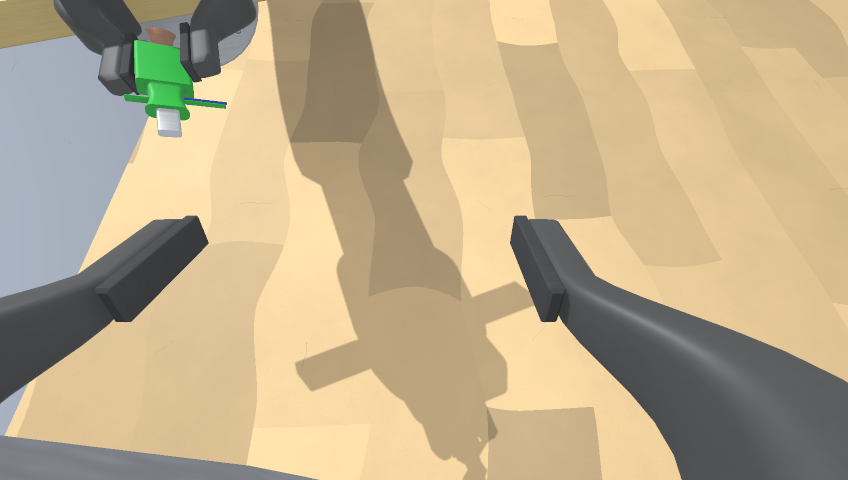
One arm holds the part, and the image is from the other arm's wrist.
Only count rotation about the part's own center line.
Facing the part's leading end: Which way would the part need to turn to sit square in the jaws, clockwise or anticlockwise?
Anticlockwise
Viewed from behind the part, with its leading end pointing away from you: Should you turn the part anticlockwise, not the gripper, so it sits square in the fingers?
No
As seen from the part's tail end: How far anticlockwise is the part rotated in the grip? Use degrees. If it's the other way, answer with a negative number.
26
